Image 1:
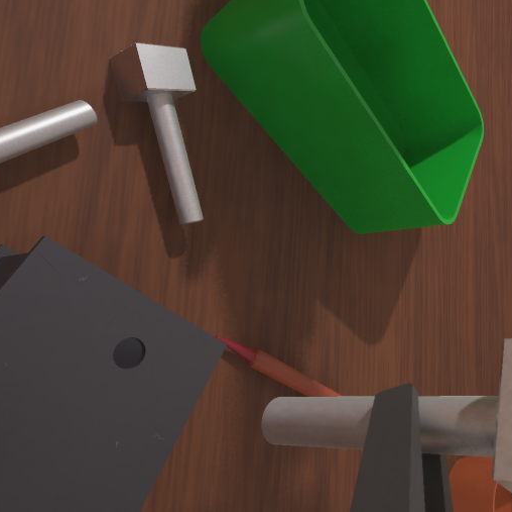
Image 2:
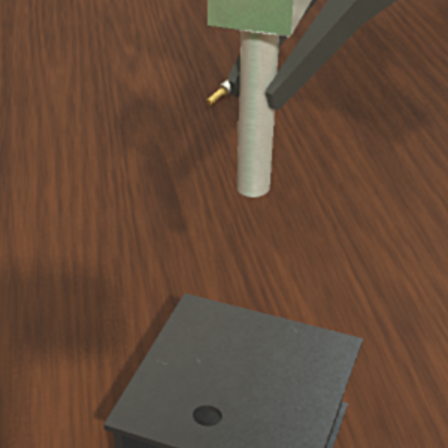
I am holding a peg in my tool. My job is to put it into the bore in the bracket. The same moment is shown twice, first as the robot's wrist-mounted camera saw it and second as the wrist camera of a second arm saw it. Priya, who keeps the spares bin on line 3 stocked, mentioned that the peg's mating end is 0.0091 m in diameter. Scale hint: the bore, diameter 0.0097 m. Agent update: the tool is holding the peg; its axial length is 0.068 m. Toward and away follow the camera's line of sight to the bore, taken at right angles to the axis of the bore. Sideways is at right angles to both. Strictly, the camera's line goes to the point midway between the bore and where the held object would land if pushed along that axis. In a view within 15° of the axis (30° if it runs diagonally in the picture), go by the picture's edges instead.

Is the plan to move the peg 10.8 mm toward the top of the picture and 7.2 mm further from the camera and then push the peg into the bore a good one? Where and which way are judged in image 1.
Not yet. Tilt the peg's back end 6° toward the bottom of the picture and 3° nearer to the camera, pivoting on its leading end. Then make that move, and guide it straight in.
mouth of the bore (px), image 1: (129, 353)
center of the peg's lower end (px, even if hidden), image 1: (276, 420)
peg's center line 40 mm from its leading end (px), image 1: (454, 425)
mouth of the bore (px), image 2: (207, 415)
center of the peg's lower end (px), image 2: (253, 188)
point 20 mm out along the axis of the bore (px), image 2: (211, 370)
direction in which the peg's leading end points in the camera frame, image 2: [0.09, 0.69, 0.72]
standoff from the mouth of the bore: 80.0 mm
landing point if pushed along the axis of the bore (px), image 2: (230, 394)
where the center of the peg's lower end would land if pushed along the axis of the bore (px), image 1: (93, 386)
